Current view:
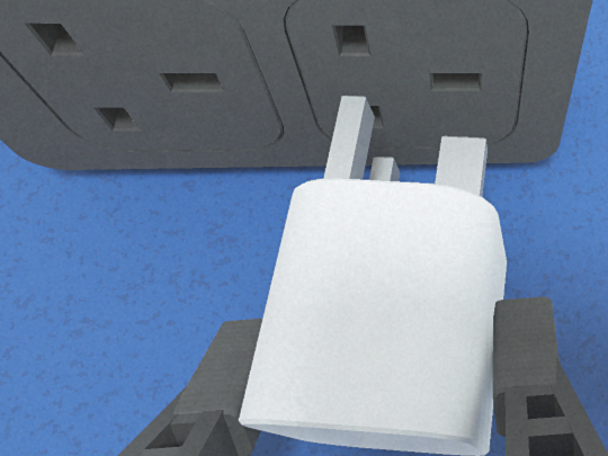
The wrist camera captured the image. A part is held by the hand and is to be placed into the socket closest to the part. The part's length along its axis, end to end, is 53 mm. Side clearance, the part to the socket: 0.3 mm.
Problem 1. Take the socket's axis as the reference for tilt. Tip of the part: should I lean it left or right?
Left.

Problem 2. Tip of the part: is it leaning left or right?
Right.

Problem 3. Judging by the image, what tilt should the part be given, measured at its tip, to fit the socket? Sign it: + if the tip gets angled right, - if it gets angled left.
-8°

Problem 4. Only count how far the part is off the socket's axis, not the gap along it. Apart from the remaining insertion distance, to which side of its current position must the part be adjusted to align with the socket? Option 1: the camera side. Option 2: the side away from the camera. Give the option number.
1

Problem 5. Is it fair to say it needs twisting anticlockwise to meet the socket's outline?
No

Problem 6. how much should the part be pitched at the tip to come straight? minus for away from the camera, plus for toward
-5°

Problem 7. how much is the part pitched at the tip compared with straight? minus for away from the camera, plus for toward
+5°

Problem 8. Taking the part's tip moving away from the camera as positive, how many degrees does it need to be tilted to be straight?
5°

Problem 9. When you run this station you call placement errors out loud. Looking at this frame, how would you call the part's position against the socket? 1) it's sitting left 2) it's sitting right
2
